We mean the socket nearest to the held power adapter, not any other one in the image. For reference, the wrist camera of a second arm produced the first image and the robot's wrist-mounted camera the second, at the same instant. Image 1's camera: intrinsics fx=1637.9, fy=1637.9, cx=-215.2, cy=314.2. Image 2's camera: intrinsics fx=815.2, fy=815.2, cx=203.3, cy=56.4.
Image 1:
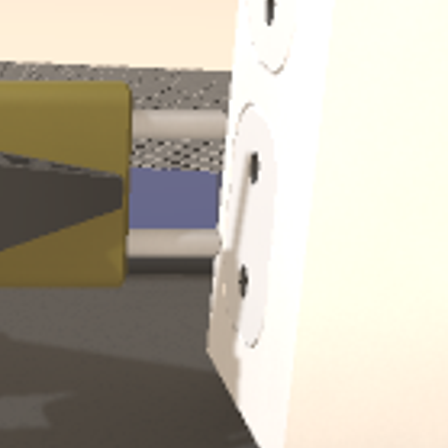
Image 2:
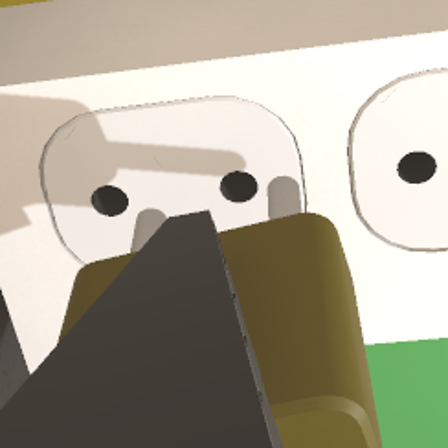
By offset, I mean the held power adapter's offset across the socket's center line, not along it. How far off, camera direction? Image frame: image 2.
2 mm too close to the camera.
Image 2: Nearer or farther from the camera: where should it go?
farther
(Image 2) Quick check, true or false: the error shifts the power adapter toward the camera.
True
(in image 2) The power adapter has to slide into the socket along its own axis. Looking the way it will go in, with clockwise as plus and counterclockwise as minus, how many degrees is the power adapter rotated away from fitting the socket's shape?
-9°
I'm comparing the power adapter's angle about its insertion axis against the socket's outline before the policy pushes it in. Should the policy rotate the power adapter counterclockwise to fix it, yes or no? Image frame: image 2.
No.
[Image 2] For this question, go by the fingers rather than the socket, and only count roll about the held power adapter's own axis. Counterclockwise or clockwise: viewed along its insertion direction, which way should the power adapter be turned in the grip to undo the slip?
It should be turned clockwise in the grip.
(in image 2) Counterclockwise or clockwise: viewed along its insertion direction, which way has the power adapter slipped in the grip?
It has slipped counterclockwise in the grip.
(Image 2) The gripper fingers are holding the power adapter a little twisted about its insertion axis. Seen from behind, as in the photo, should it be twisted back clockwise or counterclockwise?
Clockwise
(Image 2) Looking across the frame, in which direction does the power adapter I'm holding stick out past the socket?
To the right.
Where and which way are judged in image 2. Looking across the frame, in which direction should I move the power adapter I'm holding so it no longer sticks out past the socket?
To the left.
